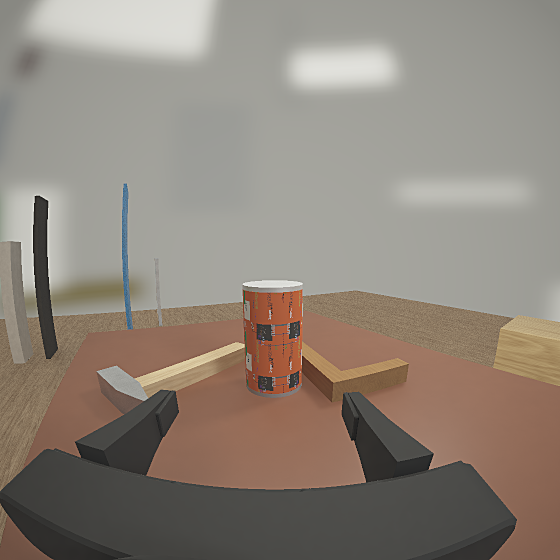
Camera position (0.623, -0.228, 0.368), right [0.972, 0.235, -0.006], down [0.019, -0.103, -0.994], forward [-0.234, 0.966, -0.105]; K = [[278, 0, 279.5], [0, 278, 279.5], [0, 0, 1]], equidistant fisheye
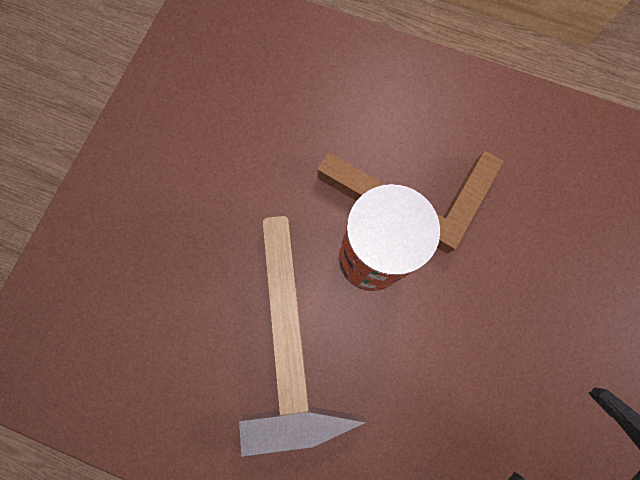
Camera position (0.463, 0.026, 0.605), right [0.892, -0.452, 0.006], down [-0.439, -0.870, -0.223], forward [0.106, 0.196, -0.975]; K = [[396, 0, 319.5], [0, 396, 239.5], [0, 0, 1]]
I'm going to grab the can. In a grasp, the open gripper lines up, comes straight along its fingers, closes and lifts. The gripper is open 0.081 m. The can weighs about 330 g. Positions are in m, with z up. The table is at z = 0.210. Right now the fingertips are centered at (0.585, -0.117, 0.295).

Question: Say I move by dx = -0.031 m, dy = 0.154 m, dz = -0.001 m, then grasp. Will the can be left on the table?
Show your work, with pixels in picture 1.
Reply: Open fingertips: (236, 323) and (315, 323)
Their height above the table: 0.084 m
Way in: clear.
The fingers overlap it by 0.004 m from their tips.
They meet a corner or a slope.
That's too steep for friction to hold.
Answer: Yes

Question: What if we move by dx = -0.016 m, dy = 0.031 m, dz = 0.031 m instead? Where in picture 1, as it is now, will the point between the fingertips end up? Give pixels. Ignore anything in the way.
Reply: (246, 326)

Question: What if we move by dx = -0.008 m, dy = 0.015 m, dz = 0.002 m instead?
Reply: (253, 387)

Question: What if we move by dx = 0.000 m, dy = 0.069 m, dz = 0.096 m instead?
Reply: (287, 216)

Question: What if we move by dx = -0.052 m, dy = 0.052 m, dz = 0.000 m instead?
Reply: (210, 356)

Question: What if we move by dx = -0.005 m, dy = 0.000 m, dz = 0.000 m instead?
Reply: (247, 404)

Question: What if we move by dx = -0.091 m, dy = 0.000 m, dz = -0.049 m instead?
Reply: (134, 437)

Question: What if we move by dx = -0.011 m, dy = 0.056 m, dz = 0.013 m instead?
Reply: (267, 342)

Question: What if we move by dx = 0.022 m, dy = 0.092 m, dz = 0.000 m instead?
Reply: (322, 346)
